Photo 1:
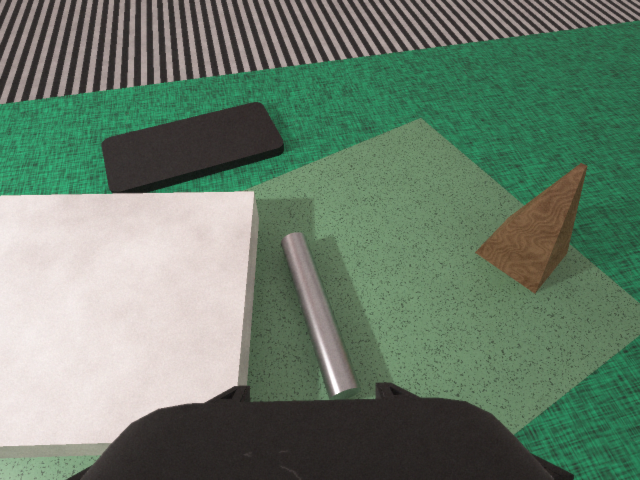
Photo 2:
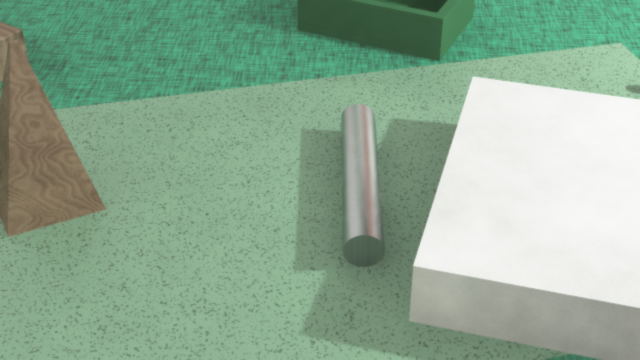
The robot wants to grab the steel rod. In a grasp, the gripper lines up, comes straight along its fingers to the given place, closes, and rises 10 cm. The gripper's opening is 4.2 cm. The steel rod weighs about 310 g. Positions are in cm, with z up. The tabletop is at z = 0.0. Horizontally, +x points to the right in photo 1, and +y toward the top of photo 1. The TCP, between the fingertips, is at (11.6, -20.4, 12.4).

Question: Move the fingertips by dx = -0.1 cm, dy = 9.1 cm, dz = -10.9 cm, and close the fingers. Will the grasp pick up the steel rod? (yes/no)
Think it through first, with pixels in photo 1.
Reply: Open fingertips: (282, 305) and (344, 304)
Their height above the table: 1.5 cm
Way in: clear.
The fingers overlap it by 1.1 cm from their tips.
Width at the pads: 2.0 cm
Once gripped, the pads press on it about 20° from head-on.
Weight: about 310 g
Center of mass: (316, 308)
The pads can hold that.
Answer: yes
